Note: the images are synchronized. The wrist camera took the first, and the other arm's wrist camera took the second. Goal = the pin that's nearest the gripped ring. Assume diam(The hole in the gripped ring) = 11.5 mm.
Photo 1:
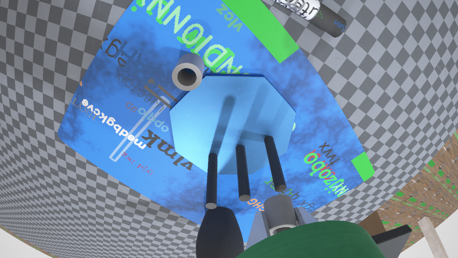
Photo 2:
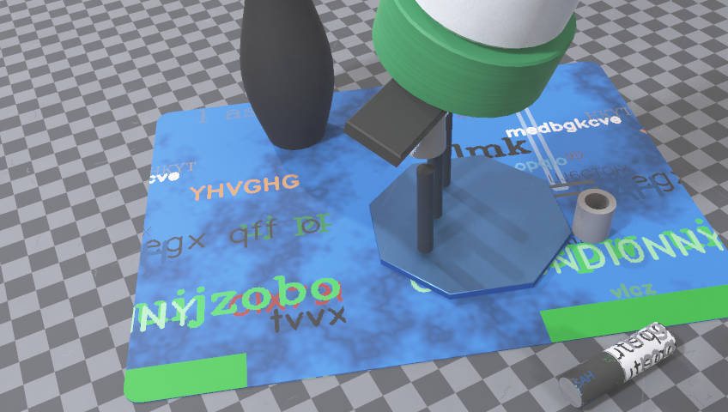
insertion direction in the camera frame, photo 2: [0.06, 0.73, 0.68]
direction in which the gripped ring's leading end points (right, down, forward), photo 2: [0.09, 0.75, 0.65]
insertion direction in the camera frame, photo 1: [-0.02, -0.59, 0.81]

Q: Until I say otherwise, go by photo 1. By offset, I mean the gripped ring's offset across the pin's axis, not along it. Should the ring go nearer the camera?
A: Yes

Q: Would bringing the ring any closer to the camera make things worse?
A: No

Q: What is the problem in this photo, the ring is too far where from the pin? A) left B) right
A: A

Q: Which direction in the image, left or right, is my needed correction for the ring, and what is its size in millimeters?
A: Right, 3.8 mm
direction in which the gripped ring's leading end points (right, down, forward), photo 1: [-0.01, -0.63, 0.77]

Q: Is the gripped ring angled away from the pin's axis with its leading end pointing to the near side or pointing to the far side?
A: near side

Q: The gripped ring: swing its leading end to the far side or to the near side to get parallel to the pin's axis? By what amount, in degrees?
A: far side, 2.6°
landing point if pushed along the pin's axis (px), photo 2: [425, 163]
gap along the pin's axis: 9.1 mm
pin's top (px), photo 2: [425, 169]
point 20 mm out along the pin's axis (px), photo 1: [286, 214]
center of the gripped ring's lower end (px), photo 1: [277, 202]
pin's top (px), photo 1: [280, 188]
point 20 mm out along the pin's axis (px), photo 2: [425, 132]
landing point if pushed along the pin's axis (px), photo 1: [275, 190]
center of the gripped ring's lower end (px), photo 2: [425, 147]
